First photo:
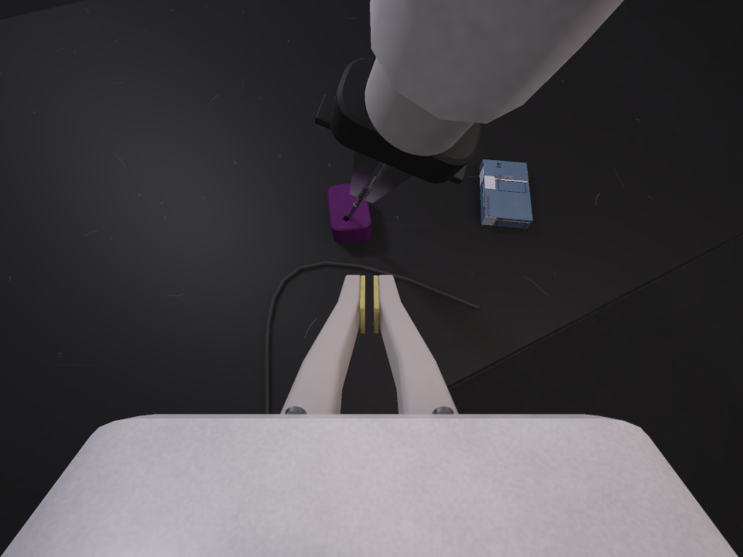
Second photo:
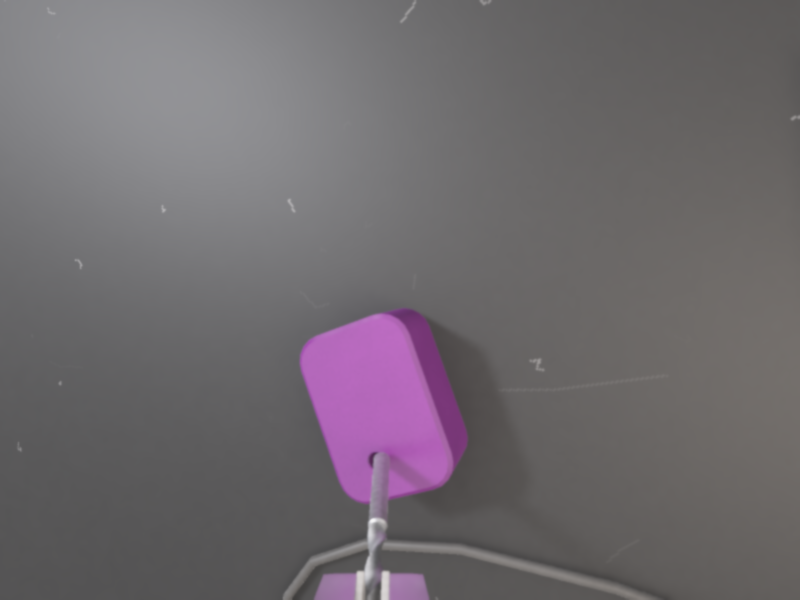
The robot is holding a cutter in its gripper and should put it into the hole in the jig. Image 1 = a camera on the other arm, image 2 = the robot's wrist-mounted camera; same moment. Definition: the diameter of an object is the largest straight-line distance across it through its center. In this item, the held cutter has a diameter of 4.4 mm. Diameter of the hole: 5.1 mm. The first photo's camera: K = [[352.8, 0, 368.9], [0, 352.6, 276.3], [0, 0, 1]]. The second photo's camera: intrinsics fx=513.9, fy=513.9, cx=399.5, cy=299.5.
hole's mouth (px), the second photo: (376, 461)
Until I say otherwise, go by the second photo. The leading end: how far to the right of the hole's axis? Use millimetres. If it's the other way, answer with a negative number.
+2.3
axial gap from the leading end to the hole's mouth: 1.8 mm
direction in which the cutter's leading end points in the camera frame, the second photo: [0.00, -0.27, 0.96]
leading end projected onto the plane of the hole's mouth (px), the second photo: (384, 456)
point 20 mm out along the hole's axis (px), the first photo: (345, 204)
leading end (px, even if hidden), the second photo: (381, 458)
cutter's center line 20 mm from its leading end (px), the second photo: (379, 504)
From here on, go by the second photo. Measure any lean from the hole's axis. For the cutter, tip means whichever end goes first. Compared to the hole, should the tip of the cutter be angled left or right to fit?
Right.
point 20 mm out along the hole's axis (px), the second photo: (348, 490)
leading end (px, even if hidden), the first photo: (349, 216)
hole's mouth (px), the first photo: (346, 218)
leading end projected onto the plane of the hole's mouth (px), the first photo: (349, 217)
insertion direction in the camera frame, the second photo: [0.31, -0.06, 0.95]
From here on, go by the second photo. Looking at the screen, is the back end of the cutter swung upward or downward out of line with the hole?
downward
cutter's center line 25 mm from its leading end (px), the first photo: (355, 206)
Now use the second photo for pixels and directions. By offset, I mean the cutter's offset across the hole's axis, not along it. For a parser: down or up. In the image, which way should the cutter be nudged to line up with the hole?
down
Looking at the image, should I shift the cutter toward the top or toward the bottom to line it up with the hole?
Shift it toward the bottom of the image.
